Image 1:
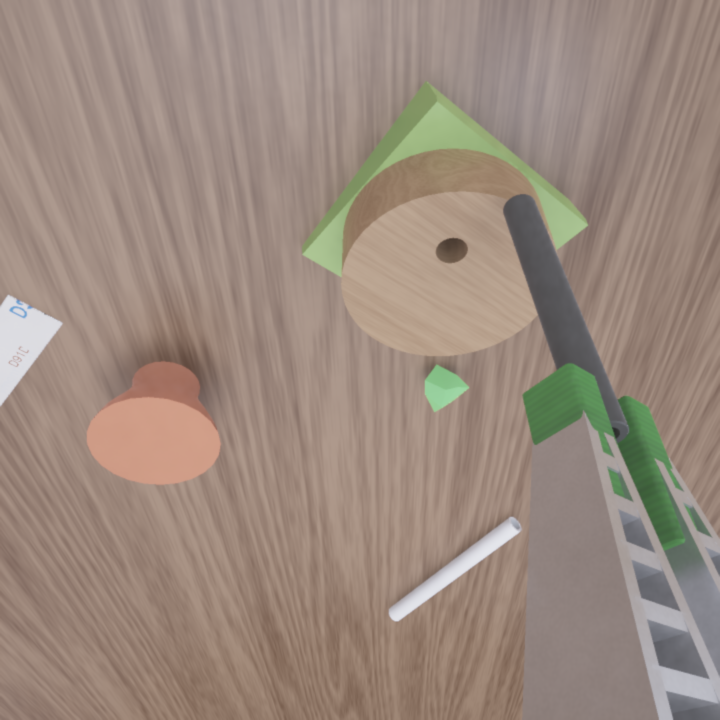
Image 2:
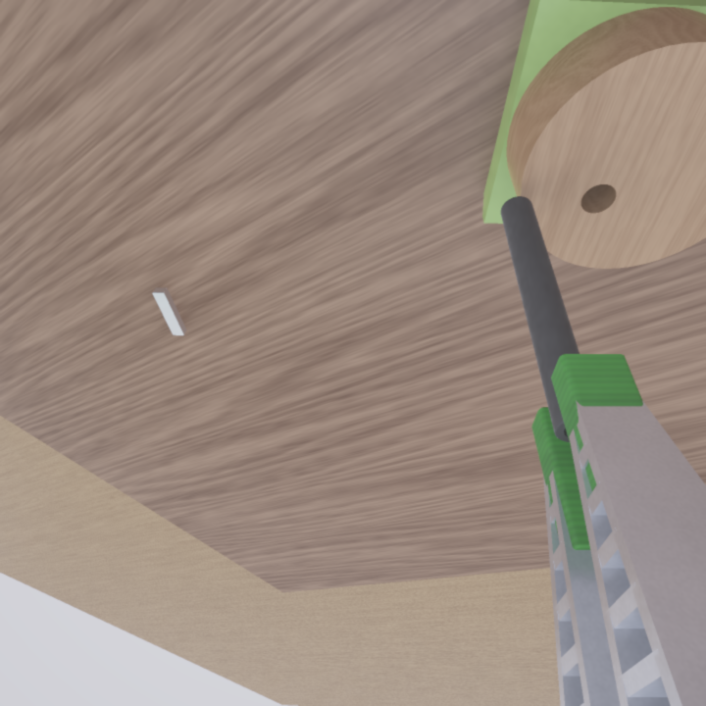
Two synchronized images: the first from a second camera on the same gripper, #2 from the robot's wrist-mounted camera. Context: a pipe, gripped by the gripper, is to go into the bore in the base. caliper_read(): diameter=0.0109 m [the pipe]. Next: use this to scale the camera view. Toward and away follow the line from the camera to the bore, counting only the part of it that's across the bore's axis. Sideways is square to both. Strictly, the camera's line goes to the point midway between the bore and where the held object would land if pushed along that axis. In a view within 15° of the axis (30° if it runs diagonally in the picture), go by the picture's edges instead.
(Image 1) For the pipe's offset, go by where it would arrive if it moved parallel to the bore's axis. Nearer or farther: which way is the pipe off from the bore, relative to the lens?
Nearer
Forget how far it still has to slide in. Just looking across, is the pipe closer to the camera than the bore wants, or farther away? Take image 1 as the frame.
closer
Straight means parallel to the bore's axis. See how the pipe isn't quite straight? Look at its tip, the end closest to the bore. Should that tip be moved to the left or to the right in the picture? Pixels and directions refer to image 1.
Right
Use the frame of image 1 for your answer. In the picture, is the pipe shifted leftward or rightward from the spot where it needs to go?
It's shifted rightward.
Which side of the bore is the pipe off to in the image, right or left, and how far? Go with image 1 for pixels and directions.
Right, 26 mm
